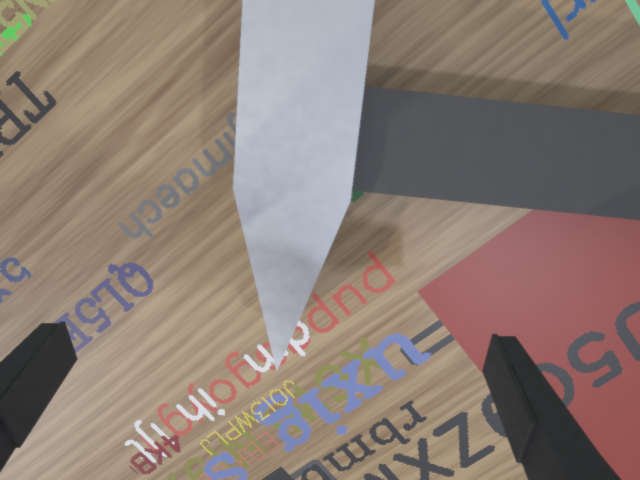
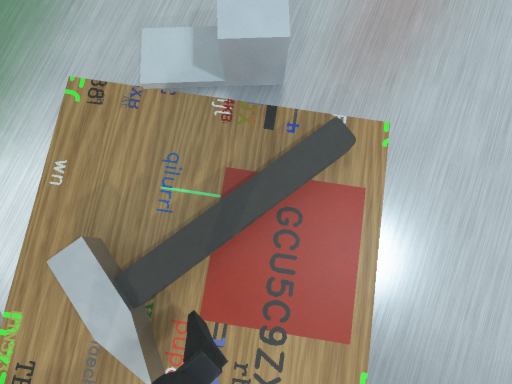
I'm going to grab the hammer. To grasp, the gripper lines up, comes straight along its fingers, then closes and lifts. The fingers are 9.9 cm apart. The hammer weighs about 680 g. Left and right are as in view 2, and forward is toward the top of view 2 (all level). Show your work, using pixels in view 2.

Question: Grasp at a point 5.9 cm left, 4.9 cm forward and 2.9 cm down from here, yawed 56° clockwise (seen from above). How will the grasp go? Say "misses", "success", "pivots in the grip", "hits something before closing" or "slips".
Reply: Open fingertips: (10, 273) and (136, 307)
Their height above the table: 1.5 cm
Way in: a finger hits the hammer at (124, 325).
Answer: hits something before closing
